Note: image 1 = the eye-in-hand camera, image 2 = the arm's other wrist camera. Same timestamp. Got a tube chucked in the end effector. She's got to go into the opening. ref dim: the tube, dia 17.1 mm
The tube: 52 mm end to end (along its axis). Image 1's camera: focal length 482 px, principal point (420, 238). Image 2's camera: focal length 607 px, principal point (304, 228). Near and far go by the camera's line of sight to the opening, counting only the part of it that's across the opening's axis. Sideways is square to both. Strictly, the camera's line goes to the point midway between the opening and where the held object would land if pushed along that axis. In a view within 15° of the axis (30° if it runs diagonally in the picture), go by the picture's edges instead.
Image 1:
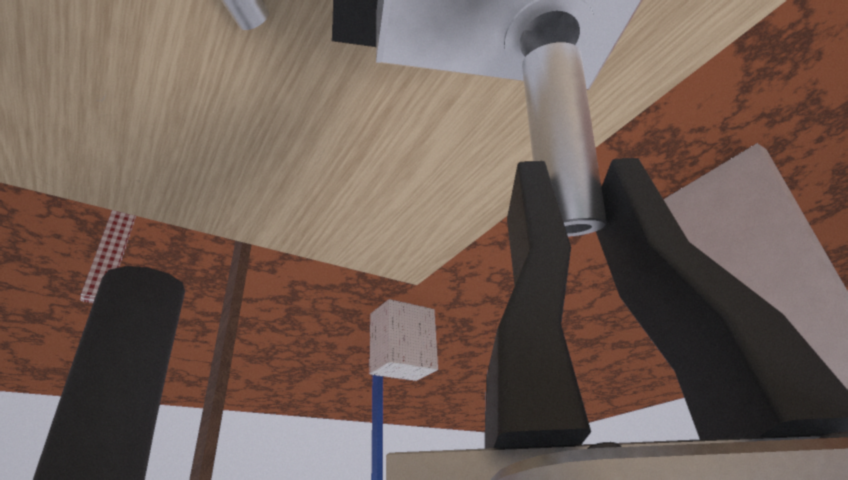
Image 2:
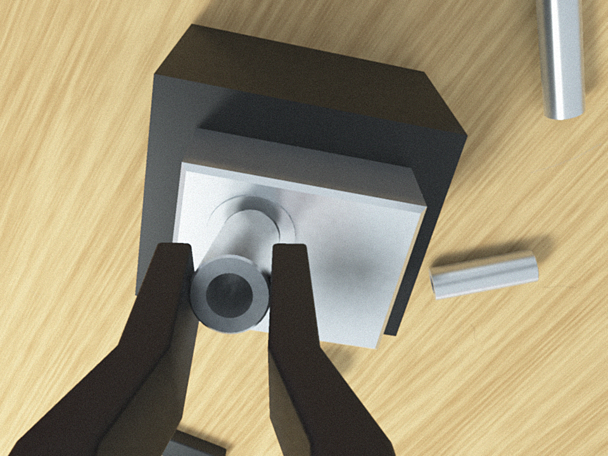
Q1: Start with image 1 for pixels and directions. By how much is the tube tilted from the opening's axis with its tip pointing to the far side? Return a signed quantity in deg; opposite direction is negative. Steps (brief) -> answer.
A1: If it were straight, the tube would be seen about 41° from end-on
It's seen about 57° from end-on
Its back end leans 57 - 41 = 16° to the far side, so its tip points to the near side
Answer: -16
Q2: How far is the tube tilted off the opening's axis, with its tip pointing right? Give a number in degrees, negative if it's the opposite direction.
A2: 7
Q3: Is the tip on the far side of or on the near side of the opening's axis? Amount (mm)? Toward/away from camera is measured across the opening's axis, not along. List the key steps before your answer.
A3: Image 1: tip at (551, 61), opening at (549, 38)
Image 2: tip at (249, 239), opening at (250, 235)
Let g be the gap along the axis, d the offset away from image 1's camera, and s the offset to the right in image 1
s ≈ -1.4 mm
In image 1 it looks 6.2 mm out along the axis: 0.62 g + 0.78 d + 0.01 s = 6.2
In image 2 it looks 1.1 mm out along the axis: 0.51 g - 0.72 d + 0.48 s = 1.1
Solving: g = 6.9 mm, d = 2.5 mm
Answer: far side, 2.5 mm
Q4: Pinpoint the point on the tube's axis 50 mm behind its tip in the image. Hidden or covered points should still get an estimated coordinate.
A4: (572, 222)
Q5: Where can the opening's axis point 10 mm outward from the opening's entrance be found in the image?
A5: (556, 60)
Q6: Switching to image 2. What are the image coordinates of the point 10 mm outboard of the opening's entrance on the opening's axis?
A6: (248, 253)
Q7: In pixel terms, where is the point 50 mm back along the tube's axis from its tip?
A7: (230, 293)
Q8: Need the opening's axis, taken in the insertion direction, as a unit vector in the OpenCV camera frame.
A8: [-0.01, -0.49, 0.87]
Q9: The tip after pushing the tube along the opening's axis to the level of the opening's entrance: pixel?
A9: (251, 227)
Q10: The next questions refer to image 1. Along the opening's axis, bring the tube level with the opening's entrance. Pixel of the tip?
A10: (546, 46)
